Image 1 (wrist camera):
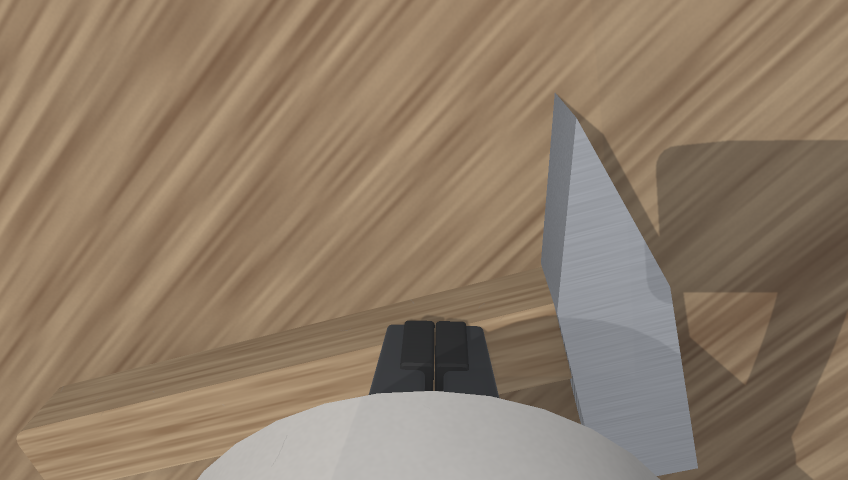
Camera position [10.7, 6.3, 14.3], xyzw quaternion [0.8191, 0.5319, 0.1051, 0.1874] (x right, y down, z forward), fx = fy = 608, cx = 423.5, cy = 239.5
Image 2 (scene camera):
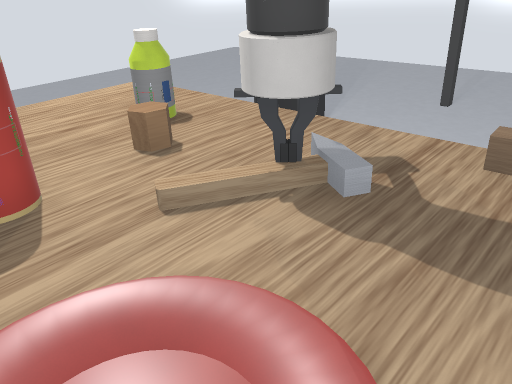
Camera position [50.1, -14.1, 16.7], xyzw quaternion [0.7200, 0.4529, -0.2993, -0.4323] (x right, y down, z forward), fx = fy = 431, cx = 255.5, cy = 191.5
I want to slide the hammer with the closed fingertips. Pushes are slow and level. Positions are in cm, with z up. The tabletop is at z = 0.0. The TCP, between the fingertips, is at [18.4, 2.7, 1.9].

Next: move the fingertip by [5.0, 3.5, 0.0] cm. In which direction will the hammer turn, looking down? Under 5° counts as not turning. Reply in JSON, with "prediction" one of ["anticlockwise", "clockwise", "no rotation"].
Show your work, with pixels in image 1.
The push goes from [434, 343] to [633, 447].
In image 1, it goes mostly right.
The center of mass is at [578, 332]. Projected to the push's height, it's at [584, 348].
The push's line passes below the center of mass.
Pushing right, below the center of mass, turns it counterclockwise.
Answer: {"prediction": "anticlockwise"}
